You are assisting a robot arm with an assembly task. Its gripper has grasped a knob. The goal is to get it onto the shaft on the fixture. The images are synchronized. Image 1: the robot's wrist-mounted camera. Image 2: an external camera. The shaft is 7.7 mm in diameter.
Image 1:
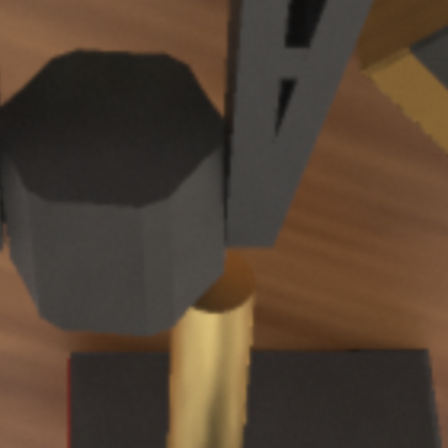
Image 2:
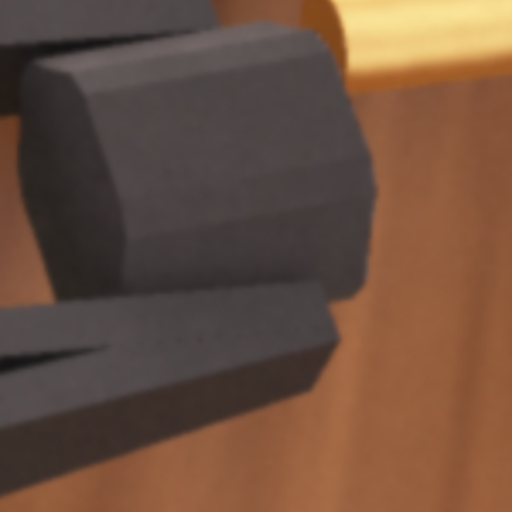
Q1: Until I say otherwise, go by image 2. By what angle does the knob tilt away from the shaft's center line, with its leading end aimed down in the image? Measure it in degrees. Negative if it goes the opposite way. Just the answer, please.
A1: -3

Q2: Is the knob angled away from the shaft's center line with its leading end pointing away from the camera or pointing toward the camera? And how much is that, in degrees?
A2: 0°

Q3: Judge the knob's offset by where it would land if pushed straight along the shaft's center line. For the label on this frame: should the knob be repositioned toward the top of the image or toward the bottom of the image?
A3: Top

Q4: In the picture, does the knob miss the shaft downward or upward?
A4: It misses downward in the picture.

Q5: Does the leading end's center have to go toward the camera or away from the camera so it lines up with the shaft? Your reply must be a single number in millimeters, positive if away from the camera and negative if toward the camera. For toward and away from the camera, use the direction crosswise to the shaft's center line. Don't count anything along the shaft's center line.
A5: 4.6
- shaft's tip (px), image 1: x=214, y=280
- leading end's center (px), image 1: x=117, y=257
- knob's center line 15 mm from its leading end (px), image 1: x=110, y=144
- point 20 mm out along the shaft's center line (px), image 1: x=222, y=136
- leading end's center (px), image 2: x=313, y=157
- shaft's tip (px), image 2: x=323, y=41
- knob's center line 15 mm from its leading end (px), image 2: x=102, y=194
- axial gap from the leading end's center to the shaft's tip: 4.0 mm
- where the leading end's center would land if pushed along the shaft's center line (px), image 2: x=369, y=149
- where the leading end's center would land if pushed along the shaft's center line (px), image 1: x=118, y=284

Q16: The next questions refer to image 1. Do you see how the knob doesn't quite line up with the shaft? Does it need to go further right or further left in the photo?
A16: It needs to go further right.

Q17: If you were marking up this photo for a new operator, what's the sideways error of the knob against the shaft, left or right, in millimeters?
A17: Left, 8.9 mm
